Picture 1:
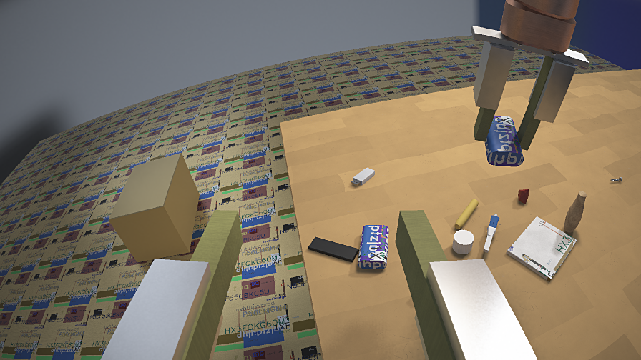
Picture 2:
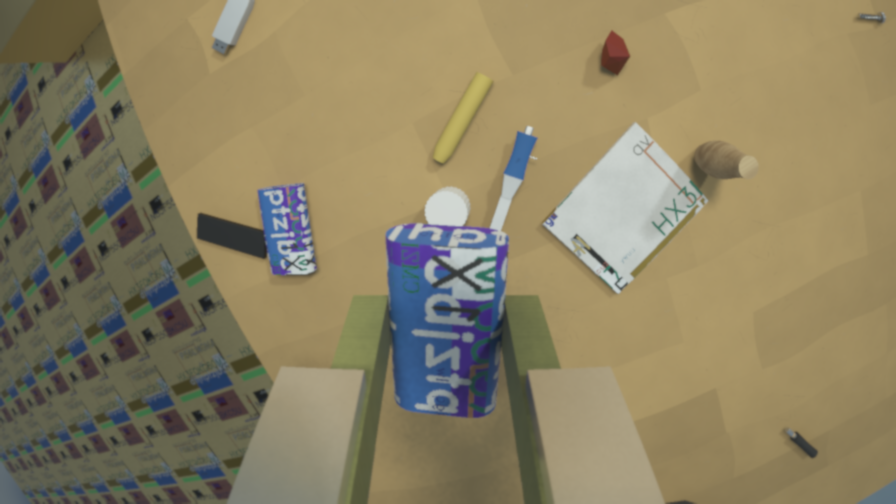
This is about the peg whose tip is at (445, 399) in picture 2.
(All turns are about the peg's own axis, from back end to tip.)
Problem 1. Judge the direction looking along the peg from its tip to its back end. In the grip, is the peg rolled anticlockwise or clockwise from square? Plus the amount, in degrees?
anticlockwise, 9°
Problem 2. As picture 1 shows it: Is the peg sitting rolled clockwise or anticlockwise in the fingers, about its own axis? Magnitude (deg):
anticlockwise, 9°
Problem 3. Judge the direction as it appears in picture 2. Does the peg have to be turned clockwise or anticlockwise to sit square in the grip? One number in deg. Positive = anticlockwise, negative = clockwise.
9
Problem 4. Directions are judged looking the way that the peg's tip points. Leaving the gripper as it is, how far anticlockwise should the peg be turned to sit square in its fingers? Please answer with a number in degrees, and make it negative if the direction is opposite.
9
